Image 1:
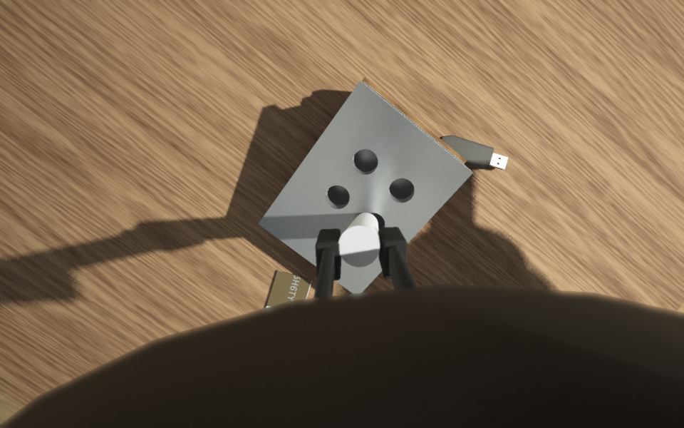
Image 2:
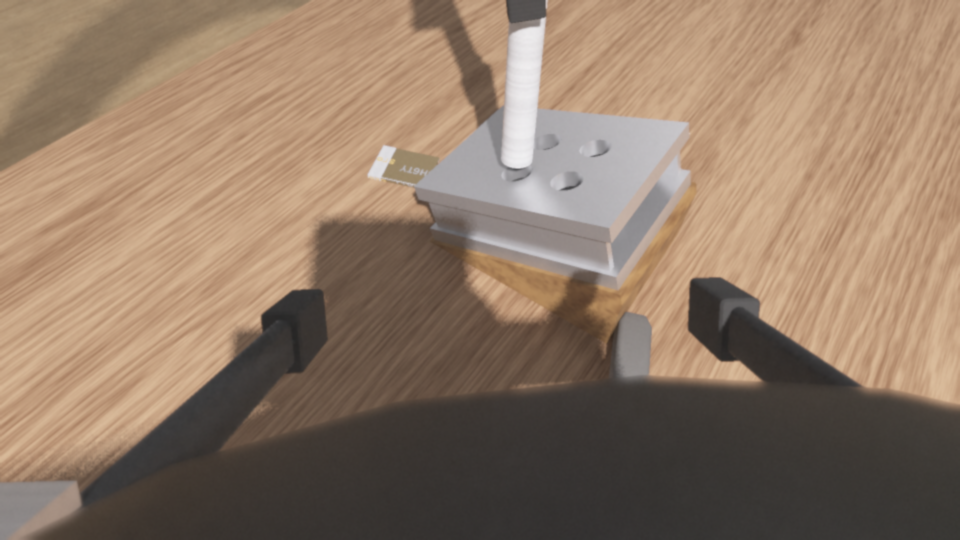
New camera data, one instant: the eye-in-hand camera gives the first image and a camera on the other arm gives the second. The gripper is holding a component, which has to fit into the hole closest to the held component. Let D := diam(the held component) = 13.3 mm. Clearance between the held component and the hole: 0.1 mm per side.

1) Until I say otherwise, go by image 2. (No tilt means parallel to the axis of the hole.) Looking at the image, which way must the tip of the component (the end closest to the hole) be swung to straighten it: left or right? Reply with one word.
right
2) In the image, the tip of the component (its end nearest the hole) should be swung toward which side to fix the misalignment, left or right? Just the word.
right
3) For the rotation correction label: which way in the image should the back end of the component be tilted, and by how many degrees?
Left, 15°
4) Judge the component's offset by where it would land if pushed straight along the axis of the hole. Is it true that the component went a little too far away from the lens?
Yes
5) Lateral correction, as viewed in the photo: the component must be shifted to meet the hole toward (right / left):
Left
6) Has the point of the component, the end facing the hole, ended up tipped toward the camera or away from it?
Away from it
